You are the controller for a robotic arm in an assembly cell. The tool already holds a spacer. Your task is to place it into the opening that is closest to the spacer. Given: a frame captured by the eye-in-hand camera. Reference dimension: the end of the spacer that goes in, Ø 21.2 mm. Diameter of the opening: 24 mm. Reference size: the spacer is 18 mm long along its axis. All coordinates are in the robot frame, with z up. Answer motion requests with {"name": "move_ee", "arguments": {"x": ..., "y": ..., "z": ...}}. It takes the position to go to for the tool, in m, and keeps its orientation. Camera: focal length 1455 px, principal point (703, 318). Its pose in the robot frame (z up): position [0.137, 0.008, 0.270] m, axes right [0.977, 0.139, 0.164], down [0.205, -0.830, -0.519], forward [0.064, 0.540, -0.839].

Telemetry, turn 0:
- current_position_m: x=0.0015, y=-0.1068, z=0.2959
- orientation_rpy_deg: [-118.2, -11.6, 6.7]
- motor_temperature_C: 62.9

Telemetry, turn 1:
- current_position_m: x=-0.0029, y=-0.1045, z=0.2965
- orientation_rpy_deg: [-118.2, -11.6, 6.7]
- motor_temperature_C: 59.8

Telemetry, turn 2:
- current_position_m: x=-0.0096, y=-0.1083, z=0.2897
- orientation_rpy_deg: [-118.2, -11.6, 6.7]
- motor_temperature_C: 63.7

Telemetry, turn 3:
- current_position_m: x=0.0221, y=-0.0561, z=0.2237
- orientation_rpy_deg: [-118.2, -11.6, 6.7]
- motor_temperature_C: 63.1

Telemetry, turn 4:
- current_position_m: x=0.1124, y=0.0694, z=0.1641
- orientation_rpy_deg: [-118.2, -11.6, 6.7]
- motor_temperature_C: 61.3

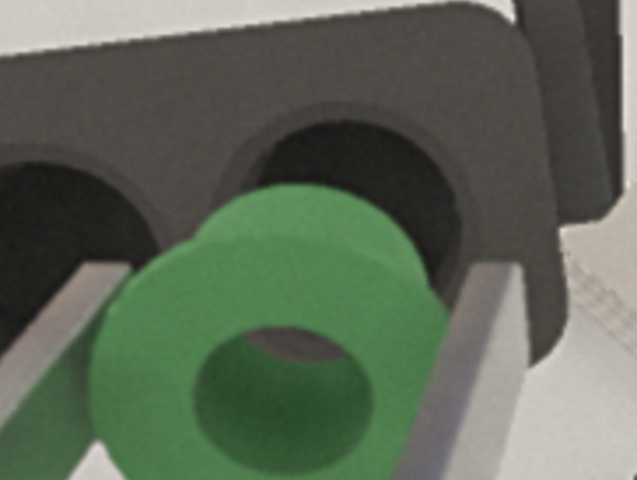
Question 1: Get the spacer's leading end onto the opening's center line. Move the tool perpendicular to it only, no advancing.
{"name": "move_ee", "arguments": {"x": 0.1143, "y": 0.0717, "z": 0.1656}}
